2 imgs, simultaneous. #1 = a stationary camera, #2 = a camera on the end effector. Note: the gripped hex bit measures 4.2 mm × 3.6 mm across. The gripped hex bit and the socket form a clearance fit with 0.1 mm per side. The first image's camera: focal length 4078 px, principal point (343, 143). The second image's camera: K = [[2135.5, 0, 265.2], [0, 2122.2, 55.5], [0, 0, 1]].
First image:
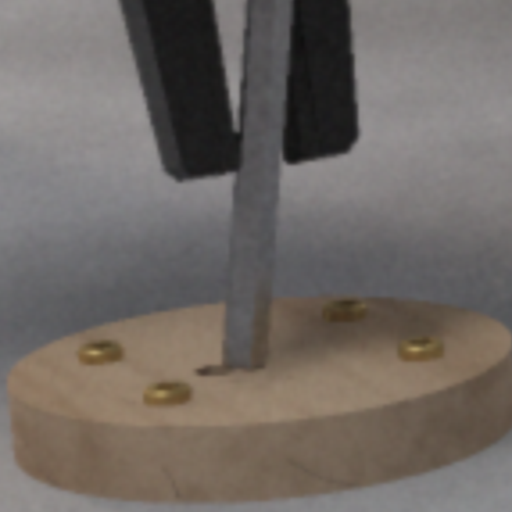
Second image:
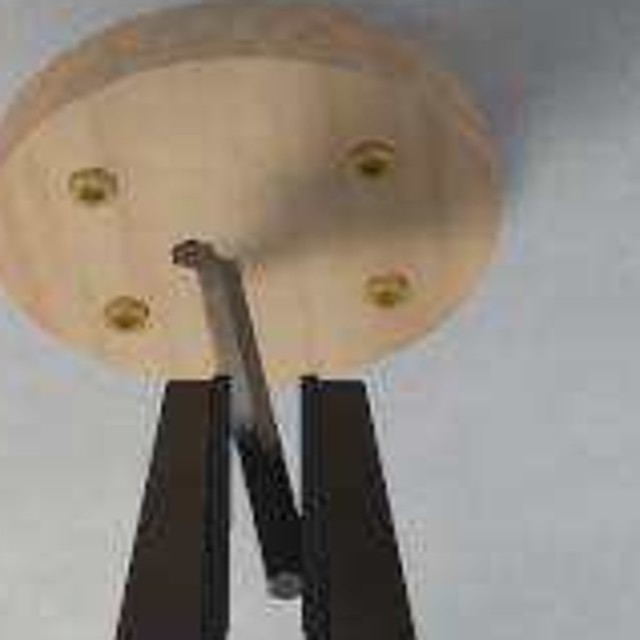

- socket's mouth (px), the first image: (217, 370)
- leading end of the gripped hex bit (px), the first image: (243, 366)
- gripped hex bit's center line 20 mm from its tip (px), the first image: (259, 142)
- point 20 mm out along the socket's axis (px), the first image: (198, 150)
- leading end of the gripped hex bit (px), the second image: (216, 269)
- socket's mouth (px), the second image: (193, 254)
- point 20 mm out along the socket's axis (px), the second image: (194, 441)
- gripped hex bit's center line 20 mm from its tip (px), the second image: (258, 449)
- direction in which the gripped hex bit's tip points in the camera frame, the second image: [-0.19, -0.68, 0.71]
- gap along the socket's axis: 0.4 mm
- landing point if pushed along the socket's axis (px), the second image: (216, 266)
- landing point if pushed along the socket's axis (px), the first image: (244, 371)
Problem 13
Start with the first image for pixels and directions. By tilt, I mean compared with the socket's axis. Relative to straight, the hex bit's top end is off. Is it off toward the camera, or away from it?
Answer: away
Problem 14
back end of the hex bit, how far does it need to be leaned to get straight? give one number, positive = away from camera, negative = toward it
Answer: -4°
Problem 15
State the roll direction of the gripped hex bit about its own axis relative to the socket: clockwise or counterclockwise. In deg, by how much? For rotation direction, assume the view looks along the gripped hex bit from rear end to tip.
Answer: Unclear from this view: somewhere between 34° clockwise and 3° clockwise. I'd look again from closer, or from another side.
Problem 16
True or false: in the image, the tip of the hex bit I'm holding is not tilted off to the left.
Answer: False
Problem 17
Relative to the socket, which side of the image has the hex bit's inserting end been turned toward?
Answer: Left
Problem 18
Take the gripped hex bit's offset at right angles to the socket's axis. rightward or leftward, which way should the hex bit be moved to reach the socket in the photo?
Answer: leftward
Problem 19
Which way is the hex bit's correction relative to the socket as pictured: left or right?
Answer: Left
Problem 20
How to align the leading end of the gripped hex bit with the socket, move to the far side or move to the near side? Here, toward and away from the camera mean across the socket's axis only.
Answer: far side
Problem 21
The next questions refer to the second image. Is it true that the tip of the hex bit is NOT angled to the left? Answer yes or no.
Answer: no
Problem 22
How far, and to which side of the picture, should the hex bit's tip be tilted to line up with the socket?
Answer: 9° to the right
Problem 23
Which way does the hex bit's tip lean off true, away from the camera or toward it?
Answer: Away
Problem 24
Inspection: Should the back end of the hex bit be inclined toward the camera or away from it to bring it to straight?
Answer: The back end should be inclined 2° away from the camera.
